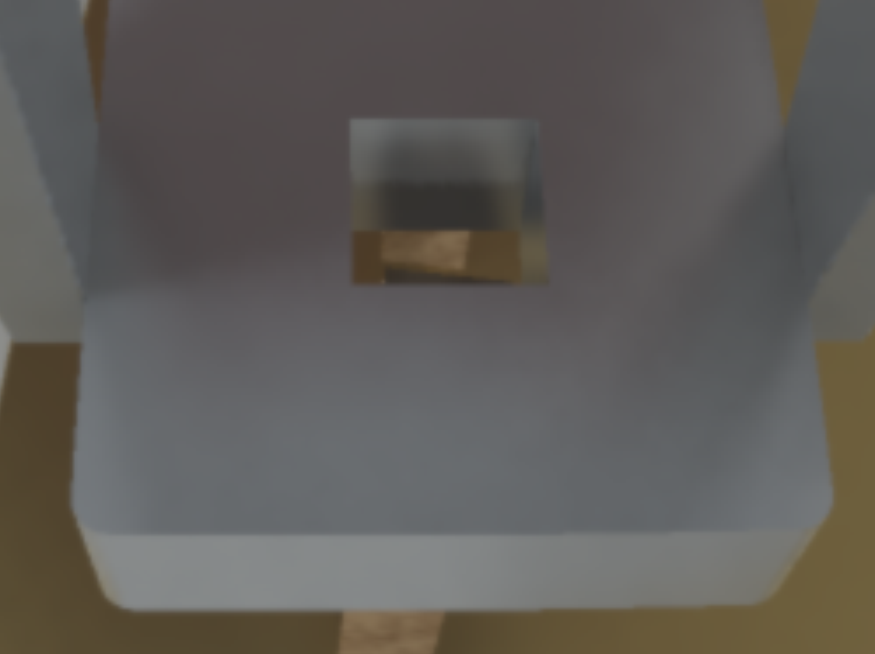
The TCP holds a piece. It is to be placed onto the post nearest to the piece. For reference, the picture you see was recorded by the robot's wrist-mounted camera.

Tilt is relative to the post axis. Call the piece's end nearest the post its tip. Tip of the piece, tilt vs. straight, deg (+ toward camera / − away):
-2°
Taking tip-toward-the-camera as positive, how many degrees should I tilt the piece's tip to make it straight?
2 degrees
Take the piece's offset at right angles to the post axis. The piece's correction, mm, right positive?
0.8 mm
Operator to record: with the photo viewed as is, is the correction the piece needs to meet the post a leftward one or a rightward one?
Rightward
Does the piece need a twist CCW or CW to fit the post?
It needs a 6° twist CW.
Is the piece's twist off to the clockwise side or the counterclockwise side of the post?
counterclockwise
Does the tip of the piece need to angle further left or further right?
Further left
